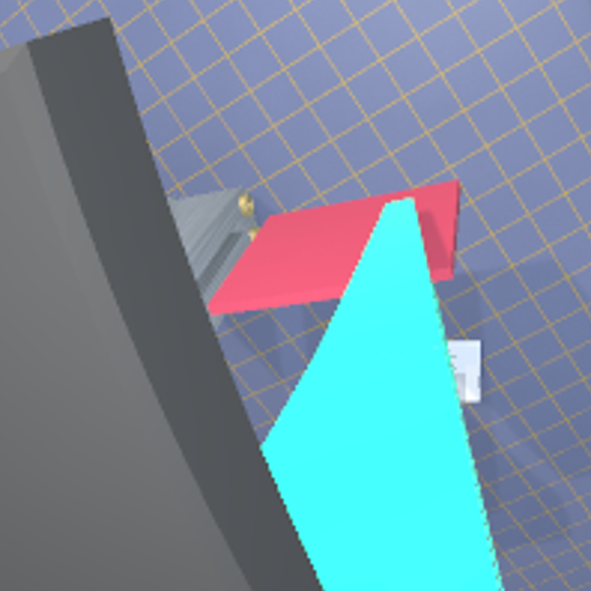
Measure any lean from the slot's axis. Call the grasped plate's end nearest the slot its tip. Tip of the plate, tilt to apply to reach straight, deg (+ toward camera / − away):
2.1°

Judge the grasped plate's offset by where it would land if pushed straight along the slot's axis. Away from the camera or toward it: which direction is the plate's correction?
Away from the camera.

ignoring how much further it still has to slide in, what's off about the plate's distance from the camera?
it's too close
